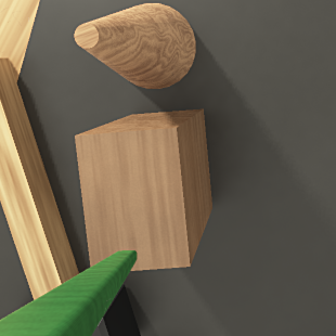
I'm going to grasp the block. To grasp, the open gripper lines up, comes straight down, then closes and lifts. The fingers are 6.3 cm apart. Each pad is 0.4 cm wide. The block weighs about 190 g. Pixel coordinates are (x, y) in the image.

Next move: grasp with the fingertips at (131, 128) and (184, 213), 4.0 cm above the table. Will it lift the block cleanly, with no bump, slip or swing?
No.
